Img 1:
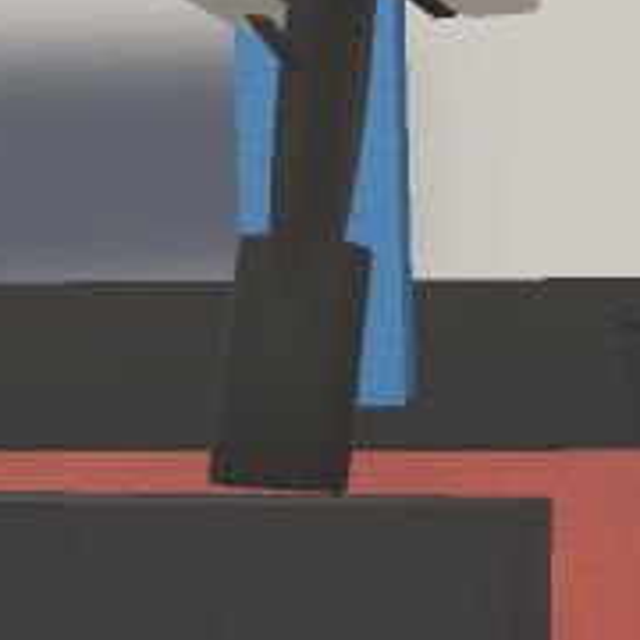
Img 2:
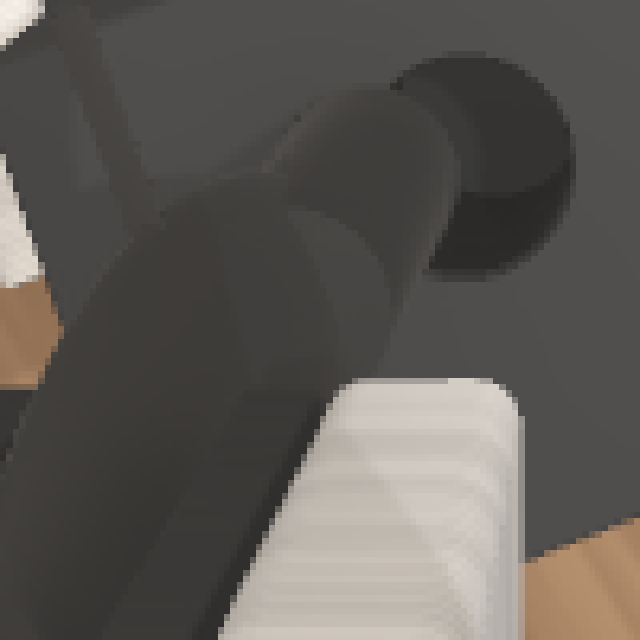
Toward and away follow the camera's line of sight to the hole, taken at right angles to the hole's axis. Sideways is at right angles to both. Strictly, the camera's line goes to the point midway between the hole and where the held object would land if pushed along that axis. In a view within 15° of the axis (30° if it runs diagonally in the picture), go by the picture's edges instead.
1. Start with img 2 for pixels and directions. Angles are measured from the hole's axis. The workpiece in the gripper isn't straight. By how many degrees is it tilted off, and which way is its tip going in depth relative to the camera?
4°, tip toward the camera
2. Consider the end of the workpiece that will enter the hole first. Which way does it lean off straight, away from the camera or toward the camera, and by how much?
Toward the camera, 4°
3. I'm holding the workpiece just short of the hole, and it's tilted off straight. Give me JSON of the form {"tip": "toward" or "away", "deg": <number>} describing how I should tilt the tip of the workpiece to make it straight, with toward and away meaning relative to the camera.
{"tip": "away", "deg": 4}
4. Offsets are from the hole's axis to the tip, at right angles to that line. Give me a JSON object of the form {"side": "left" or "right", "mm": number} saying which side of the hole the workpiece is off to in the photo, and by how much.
{"side": "left", "mm": 3.1}
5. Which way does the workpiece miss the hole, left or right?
left
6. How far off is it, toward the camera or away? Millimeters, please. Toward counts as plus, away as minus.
-1.8 mm
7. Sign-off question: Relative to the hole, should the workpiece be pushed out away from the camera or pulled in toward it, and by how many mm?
In toward the camera, 1.8 mm
